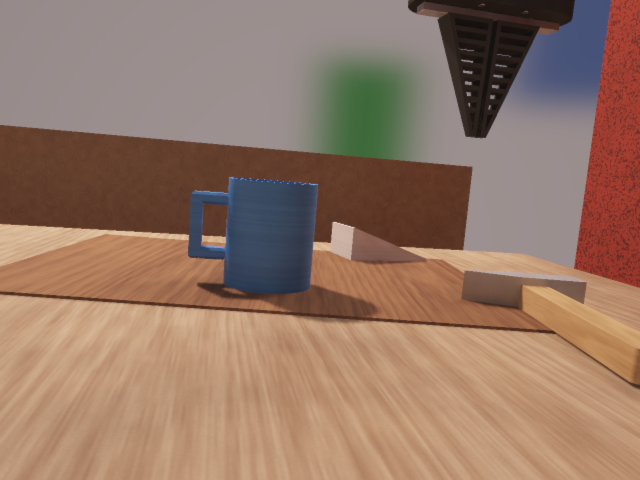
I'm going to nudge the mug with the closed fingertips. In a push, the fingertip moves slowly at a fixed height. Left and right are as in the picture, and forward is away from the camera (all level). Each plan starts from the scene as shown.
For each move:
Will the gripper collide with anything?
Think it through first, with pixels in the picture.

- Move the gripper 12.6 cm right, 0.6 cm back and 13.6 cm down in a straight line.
Path of the gripper's tip: (475, 137) to (616, 325)
Height above the table: 12.7 cm to -0.9 cm
After 14.2 cm, a finger hits the hammer at (586, 282).
Answer: Yes

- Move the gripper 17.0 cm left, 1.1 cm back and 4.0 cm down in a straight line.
Path of the gripper's tip: (475, 137) to (248, 171)
Height above the table: 12.7 cm to 8.7 cm
Nothing is in the way.
Answer: No

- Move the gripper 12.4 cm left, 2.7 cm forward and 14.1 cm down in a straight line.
Path of the gripper's tip: (475, 137) to (301, 296)
Height above the table: 12.7 cm to -1.4 cm
After 14.0 cm, a finger hits the mug at (317, 184).
Answer: Yes

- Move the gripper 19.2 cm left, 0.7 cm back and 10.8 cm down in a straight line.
Path of the gripper's tip: (475, 137) to (214, 258)
Height above the table: 12.7 cm to 1.9 cm
After 12.2 cm, a finger hits the mug at (316, 185).
Answer: Yes
